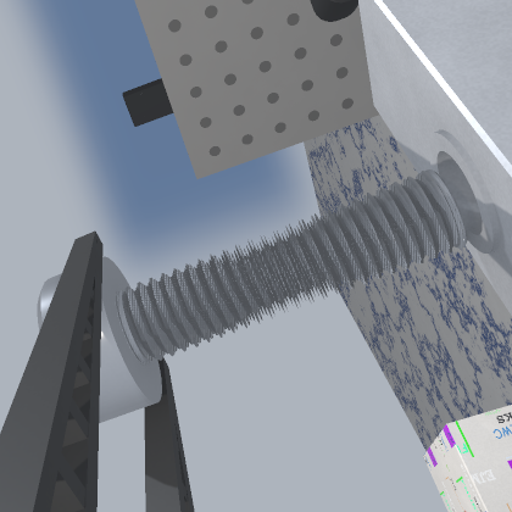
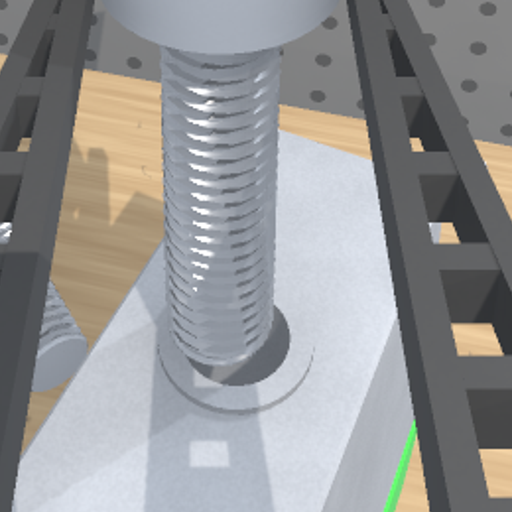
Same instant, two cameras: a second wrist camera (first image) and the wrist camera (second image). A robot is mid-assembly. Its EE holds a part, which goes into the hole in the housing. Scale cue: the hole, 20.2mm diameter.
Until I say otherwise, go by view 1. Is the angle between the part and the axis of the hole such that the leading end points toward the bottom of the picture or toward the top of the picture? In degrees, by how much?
0°
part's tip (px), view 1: [447, 207]
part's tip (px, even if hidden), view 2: [219, 320]
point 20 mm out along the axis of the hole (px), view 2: [236, 259]
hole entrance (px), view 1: [458, 193]
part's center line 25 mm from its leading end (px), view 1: [340, 248]
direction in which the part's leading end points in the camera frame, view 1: [0.91, -0.38, -0.18]
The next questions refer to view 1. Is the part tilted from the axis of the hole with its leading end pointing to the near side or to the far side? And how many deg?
0°
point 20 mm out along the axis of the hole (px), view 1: [370, 226]
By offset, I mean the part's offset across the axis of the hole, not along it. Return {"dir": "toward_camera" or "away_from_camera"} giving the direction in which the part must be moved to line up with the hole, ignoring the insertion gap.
{"dir": "toward_camera"}
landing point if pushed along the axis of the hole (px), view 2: [219, 331]
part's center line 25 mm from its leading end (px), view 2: [219, 223]
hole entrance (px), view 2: [235, 335]
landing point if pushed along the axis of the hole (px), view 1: [459, 202]
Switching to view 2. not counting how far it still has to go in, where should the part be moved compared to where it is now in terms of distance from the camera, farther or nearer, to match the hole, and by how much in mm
nearer, 1 mm
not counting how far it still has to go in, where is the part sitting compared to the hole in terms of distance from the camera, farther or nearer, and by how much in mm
farther, 1 mm
